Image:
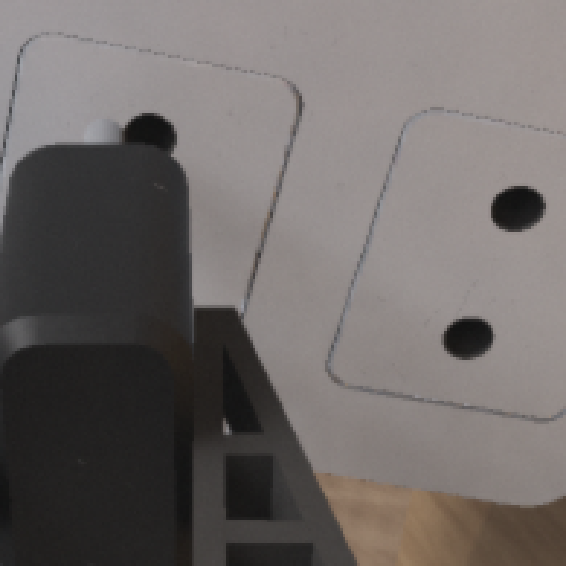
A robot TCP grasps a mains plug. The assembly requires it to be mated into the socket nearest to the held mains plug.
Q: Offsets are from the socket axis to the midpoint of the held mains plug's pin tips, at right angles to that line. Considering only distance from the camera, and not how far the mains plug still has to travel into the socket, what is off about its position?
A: It is too close to the camera
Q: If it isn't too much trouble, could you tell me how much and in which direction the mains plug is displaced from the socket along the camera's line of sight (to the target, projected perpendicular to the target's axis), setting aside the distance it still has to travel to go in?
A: 2.3 mm toward the camera
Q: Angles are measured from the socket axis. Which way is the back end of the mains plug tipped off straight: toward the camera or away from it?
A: The back end is tipped toward the camera.
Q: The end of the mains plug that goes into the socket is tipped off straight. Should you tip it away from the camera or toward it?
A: toward
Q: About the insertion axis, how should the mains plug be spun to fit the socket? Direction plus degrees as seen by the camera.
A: CW 12°
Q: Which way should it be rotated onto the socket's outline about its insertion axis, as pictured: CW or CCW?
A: CW
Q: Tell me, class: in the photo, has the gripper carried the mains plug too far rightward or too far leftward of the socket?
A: It has carried it too far leftward.
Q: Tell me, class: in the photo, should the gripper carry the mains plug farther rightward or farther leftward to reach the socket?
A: It should carry it farther rightward.
